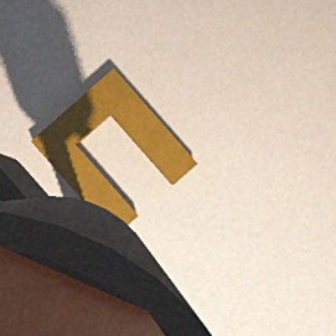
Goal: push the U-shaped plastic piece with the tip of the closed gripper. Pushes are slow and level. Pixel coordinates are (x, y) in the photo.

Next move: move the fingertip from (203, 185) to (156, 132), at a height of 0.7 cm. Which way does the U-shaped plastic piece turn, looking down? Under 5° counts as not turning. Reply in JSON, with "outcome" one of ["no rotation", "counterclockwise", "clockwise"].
{"outcome": "counterclockwise"}
